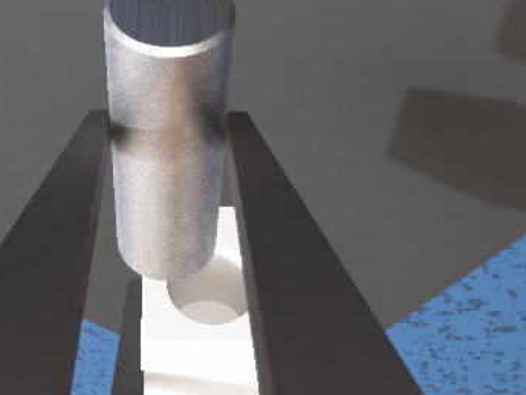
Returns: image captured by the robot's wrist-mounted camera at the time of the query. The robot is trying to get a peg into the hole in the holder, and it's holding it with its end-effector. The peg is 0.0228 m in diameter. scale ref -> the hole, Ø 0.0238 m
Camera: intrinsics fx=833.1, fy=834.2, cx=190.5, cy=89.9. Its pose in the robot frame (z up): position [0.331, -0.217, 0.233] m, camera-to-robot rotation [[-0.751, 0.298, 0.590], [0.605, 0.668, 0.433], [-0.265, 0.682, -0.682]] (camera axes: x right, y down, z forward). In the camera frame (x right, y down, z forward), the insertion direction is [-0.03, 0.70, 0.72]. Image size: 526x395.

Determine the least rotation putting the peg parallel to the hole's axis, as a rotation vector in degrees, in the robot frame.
[0, 0, 0]
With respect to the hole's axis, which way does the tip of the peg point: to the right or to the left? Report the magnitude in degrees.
0°
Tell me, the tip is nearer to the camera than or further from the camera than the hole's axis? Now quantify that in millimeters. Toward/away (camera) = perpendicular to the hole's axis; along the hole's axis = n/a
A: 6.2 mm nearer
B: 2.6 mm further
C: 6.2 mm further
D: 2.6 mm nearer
A
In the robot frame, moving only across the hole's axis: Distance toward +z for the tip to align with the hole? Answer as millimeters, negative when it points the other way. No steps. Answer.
-8.6
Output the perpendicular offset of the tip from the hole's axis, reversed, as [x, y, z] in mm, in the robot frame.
[-7.5, 6.4, -8.6]
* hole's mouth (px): (212, 283)
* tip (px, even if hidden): (167, 240)
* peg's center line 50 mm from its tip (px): (168, 89)
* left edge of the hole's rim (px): (166, 281)
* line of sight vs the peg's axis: 34°
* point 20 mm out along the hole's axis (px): (215, 239)
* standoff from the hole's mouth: 27.9 mm
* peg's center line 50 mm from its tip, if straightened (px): (168, 89)
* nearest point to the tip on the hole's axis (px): (217, 220)
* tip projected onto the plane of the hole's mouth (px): (166, 302)
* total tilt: 0°
